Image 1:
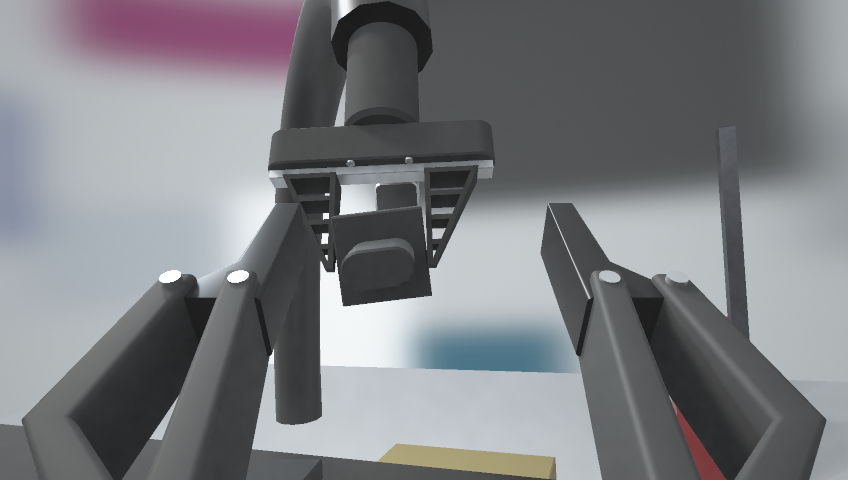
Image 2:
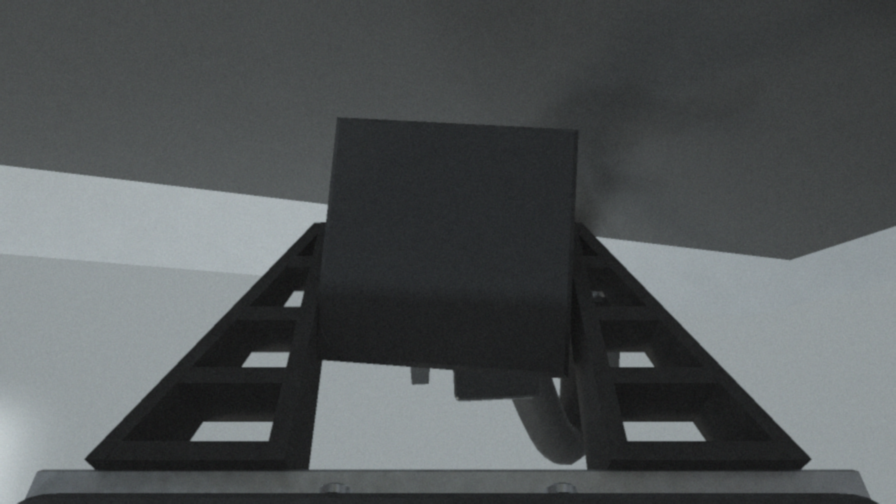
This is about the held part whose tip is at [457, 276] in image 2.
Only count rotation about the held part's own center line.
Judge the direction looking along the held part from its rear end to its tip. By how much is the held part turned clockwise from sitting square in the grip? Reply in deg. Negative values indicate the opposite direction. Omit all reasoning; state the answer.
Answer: +4

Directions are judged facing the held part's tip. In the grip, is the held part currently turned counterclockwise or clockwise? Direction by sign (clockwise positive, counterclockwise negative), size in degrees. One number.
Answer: -4
